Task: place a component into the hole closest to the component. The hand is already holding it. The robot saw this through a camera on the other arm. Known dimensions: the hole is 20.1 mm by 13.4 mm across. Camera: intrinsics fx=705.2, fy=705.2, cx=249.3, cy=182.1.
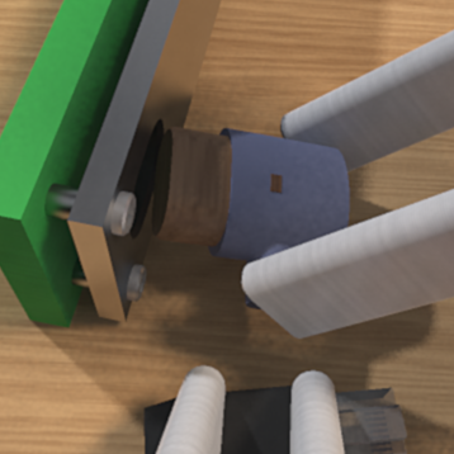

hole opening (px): [147, 178]
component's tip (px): [162, 181]
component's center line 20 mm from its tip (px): [271, 198]
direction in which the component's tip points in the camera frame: [-0.94, -0.15, -0.31]
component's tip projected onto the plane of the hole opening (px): [145, 178]
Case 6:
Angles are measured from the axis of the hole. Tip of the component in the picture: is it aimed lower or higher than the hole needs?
lower
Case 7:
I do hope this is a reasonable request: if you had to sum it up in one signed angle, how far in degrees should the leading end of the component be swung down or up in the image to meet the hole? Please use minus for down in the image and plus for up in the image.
+2.0°
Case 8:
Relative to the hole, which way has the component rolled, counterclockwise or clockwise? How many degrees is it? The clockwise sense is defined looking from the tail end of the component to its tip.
9.3° counterclockwise
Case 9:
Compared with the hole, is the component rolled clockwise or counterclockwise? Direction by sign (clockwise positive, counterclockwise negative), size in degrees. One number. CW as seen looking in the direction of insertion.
-9.3
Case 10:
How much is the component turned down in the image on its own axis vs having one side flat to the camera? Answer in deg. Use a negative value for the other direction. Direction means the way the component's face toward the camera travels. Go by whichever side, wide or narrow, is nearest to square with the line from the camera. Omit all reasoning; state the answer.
-21.2
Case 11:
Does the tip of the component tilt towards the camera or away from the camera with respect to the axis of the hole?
towards
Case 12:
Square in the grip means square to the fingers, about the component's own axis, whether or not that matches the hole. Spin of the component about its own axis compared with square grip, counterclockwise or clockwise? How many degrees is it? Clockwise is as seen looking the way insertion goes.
18.2° counterclockwise
